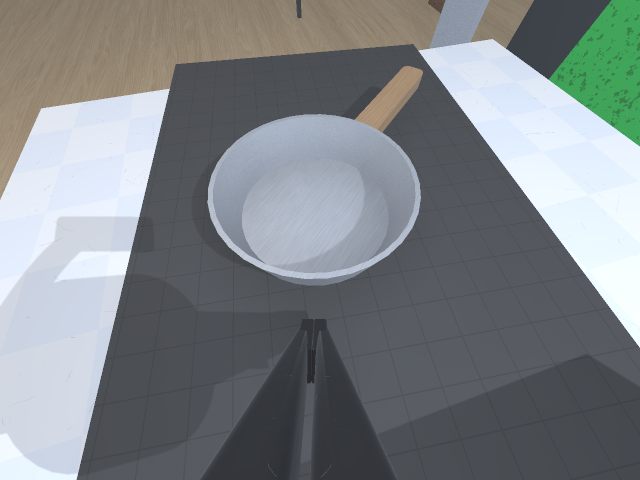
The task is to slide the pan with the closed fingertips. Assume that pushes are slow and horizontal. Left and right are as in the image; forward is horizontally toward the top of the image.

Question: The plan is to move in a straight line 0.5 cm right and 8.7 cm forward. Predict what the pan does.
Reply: It slides along with almost no turn.

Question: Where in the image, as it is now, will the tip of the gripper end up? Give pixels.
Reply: [321, 215]

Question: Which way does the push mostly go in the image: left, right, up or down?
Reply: up

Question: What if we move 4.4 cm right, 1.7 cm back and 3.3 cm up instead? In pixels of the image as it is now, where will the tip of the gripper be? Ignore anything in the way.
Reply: [408, 362]

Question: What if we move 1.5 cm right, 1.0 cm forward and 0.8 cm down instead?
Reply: [337, 318]

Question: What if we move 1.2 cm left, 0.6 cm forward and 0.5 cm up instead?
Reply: [293, 320]

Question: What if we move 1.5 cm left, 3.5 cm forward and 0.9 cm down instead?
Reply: [293, 282]
